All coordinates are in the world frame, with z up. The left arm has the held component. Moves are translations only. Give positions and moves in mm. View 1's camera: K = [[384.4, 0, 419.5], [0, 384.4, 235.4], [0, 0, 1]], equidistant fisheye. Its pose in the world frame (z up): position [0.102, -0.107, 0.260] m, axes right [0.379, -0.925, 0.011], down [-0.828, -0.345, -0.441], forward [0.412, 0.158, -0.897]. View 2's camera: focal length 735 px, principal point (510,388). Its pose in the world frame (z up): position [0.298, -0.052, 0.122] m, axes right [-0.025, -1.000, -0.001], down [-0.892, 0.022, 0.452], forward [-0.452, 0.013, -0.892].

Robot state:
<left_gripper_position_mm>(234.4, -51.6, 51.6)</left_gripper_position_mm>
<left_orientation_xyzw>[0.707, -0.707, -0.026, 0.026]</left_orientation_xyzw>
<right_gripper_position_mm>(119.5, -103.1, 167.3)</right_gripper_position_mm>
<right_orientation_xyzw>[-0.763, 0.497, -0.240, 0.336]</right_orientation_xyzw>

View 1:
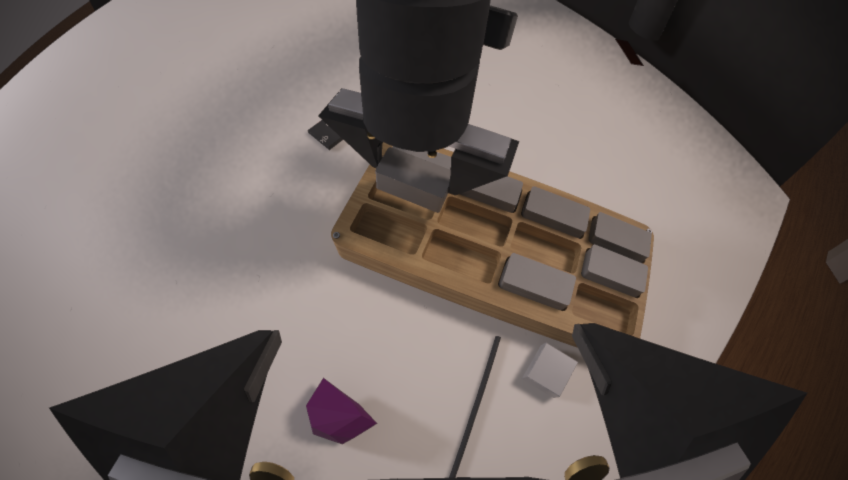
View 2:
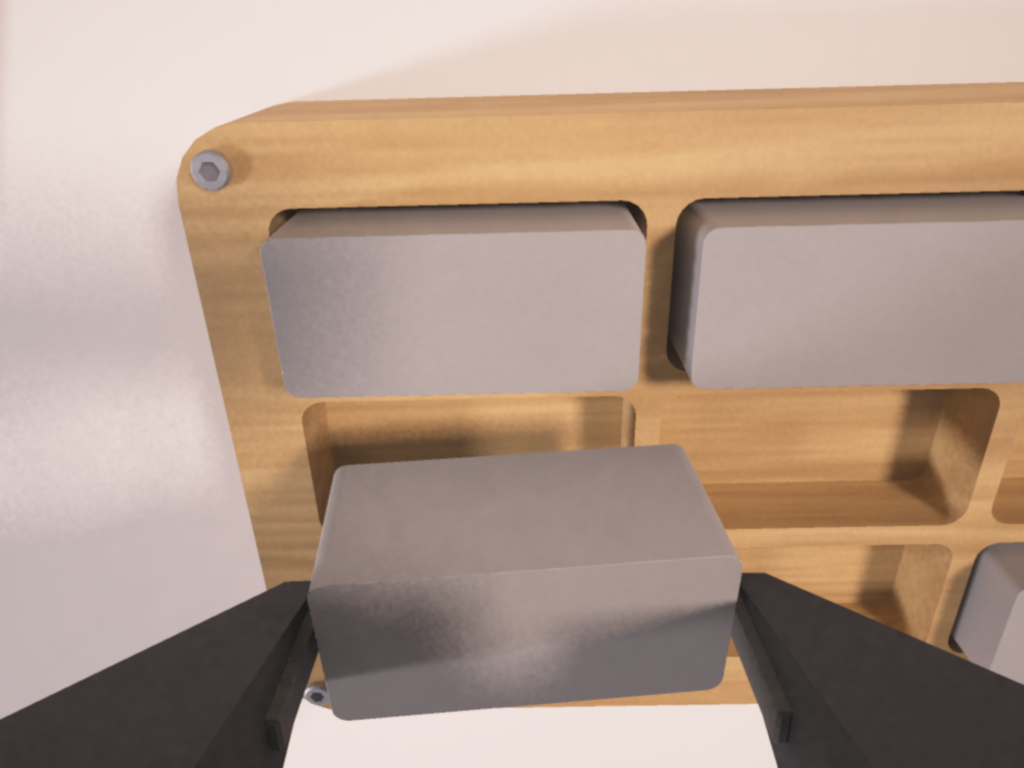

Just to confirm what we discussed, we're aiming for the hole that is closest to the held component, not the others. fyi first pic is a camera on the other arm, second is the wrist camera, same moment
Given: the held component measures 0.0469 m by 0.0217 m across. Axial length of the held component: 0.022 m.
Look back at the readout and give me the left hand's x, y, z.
(234.4, -51.6, 51.6)

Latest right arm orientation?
[-0.763, 0.497, -0.240, 0.336]

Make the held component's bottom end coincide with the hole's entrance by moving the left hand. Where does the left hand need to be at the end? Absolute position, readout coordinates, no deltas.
(234.1, -45.1, 38.6)

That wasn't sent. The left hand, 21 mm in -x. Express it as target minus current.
(-21.0, 0.0, 0.0)
